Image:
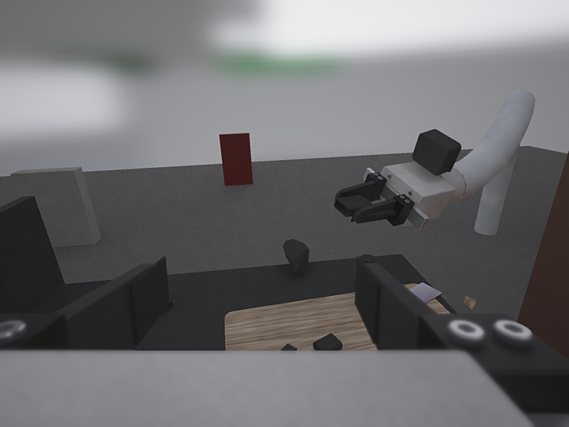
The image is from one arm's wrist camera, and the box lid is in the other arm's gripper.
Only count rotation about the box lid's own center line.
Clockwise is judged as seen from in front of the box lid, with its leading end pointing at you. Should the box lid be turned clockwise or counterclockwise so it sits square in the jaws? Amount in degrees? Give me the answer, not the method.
11° clockwise
